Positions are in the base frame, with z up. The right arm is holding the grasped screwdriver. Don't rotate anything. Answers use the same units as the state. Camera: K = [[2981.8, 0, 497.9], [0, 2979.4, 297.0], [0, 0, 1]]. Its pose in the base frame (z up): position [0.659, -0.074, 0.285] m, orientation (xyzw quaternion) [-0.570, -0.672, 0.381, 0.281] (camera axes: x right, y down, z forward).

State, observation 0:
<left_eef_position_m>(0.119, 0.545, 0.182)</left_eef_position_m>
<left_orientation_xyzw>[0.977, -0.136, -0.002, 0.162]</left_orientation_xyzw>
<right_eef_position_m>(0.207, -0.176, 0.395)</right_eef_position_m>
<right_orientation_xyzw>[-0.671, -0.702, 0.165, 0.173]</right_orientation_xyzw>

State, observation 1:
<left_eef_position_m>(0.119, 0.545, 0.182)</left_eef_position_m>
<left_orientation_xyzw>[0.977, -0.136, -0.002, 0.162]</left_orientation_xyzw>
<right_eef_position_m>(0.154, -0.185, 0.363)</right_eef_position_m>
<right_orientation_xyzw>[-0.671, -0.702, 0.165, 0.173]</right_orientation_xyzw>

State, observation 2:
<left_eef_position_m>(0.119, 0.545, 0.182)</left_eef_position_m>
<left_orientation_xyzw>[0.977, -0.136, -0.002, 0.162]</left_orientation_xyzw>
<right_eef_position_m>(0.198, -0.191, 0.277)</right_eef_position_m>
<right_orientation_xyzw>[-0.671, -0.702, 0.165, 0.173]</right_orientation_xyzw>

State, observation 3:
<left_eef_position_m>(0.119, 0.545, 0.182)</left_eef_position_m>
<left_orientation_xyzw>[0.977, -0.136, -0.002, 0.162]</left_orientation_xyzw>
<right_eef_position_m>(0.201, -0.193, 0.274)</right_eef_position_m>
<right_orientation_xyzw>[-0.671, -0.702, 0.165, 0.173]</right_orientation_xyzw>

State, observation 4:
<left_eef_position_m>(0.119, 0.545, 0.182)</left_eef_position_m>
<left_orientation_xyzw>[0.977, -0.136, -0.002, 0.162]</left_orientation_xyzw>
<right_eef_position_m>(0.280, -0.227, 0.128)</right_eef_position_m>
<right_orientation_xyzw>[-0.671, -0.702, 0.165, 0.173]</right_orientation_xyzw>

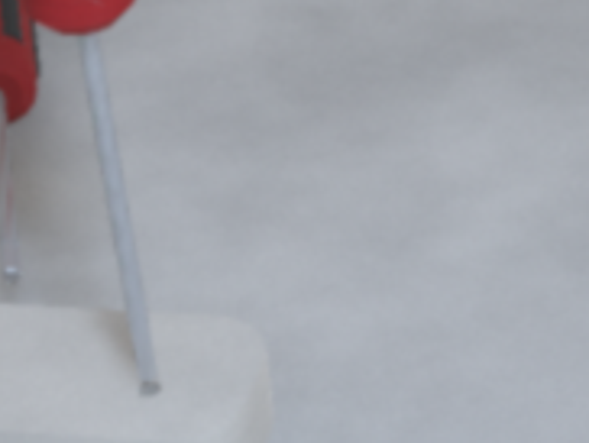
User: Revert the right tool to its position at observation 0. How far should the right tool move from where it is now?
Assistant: (-0.073, 0.051, 0.267)
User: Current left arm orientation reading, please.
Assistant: [0.977, -0.136, -0.002, 0.162]
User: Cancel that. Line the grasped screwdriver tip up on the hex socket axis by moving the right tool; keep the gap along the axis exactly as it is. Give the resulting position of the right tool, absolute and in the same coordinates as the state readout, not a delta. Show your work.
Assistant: Now at (0.280, -0.227, 0.128)
Move by (0.001, 0.000, 0.000)
x: 0.280 + 0.001 = 0.281
y: -0.227 + 0.000 = -0.227
z: 0.128 + 0.000 = 0.128
Answer: (0.281, -0.227, 0.128)
